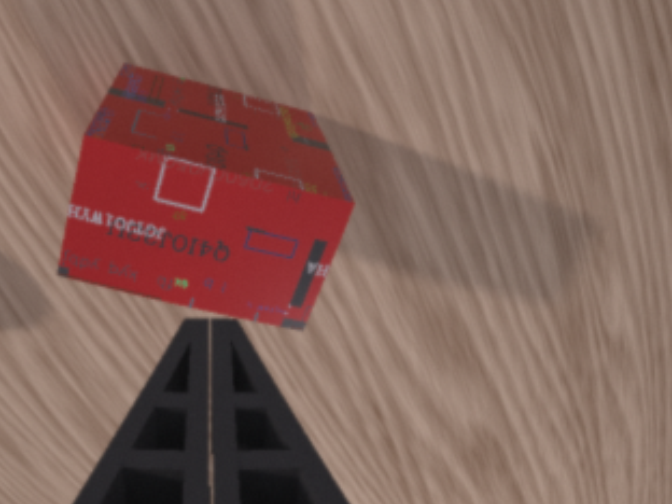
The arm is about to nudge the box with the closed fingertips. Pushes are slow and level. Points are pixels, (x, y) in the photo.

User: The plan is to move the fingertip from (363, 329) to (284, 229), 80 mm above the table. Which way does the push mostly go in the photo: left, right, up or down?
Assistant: up

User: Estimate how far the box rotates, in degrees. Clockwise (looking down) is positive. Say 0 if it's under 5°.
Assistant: -15
